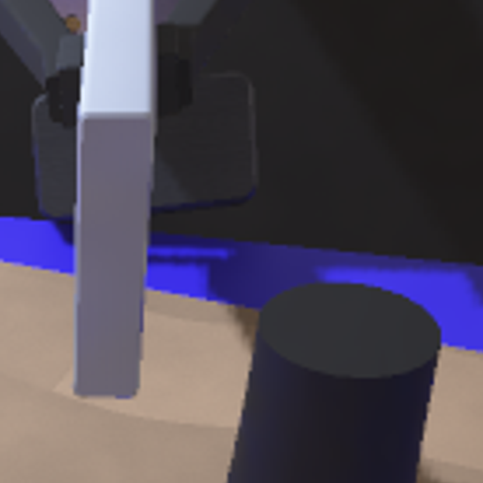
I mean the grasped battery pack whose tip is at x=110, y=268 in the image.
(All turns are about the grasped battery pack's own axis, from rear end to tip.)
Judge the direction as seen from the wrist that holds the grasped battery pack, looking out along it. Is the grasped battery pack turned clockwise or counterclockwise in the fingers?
counterclockwise
